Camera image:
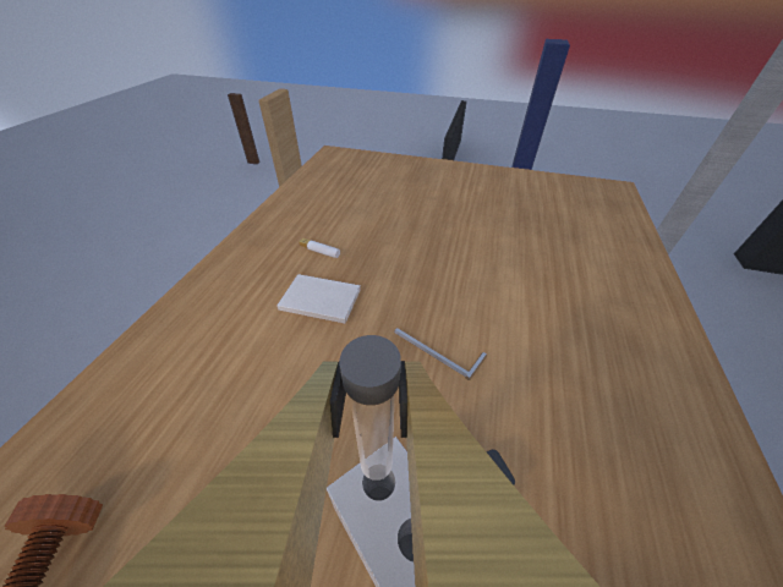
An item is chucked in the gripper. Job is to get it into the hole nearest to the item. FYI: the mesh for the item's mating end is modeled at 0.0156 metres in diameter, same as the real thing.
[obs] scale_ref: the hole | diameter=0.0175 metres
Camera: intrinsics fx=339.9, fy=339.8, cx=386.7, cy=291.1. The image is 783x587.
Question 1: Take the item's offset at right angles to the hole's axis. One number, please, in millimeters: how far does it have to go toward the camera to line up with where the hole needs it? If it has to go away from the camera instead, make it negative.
+2.3 mm
